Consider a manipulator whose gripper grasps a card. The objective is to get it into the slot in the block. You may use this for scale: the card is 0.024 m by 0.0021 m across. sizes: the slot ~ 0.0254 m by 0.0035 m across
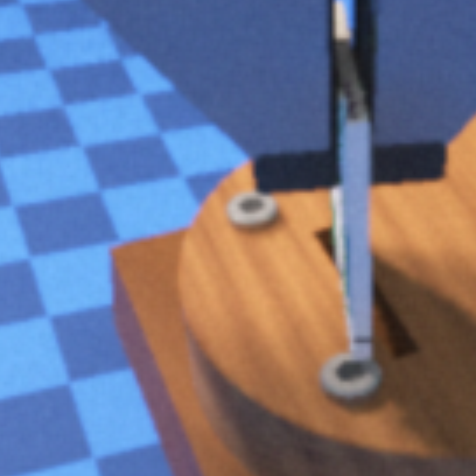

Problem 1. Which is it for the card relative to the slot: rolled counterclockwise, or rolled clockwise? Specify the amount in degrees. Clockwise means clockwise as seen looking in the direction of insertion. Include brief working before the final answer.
Across its leading end, its midline runs from (341, 289) to (359, 288)
Matched to the slot, that would run from (342, 291) to (358, 286)
So it's rolled about 17° clockwise
Answer: Clockwise, 17°
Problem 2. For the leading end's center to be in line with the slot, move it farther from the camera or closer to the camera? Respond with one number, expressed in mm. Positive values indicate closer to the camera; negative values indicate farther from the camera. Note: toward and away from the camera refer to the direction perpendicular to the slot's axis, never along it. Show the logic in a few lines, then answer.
Leading end at (350, 289), slot at (362, 287)
Gap along the axis ≈ 2.2 mm
Pushed straight in, it lands at (350, 302)
Its miss has a component of 15.0 px closer to the camera
Scale that way ≈ 5.58 px/mm
Offset = 15.0 / 5.58 = 2.7 mm
Answer: -2.7
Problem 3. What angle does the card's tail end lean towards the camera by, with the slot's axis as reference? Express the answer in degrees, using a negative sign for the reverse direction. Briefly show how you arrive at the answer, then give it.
Leading end at (350, 289)
30 mm back along its center line: (344, 73)
If it were straight, that would be at (344, 73)
The difference has a component of 0.0 px closer to the camera
At about 5.1 px/mm, that's 0.0 / 5.1 = 0.0 mm
Its tail end leans asin(0.0 / 30) = 0° that way
Answer: 0
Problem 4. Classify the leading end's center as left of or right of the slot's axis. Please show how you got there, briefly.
Leading end at (350, 289), slot at (362, 287)
Gap along the axis ≈ 2.2 mm
Pushed straight in, it lands at (350, 302)
Its miss has a component of 12.3 px left
Scale that way ≈ 8.25 px/mm
Offset = 12.3 / 8.25 = 1.5 mm
Answer: Left
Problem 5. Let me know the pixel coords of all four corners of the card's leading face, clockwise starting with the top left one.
(332, 226), (348, 225), (371, 360), (352, 361)
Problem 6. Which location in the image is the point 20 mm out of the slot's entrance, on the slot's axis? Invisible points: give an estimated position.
(360, 154)
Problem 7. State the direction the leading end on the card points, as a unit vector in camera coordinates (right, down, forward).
[0.03, 0.79, 0.61]
